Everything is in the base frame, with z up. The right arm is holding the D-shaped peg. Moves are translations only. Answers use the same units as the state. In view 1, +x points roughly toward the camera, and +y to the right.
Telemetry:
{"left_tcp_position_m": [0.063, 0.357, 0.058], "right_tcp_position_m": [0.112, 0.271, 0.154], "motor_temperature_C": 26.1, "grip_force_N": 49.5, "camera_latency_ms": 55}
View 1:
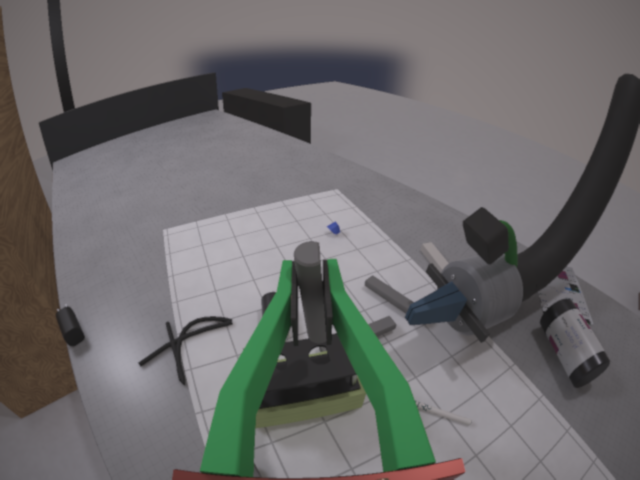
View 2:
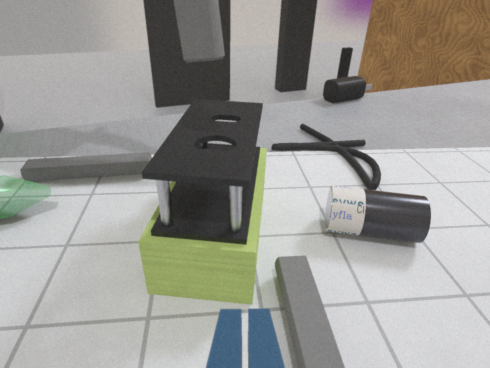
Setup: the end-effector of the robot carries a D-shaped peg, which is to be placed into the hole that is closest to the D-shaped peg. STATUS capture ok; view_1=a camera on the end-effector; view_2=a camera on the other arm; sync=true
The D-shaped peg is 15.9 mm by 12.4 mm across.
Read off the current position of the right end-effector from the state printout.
[0.112, 0.271, 0.154]

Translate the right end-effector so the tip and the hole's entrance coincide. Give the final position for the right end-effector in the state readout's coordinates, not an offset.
[0.107, 0.273, 0.120]
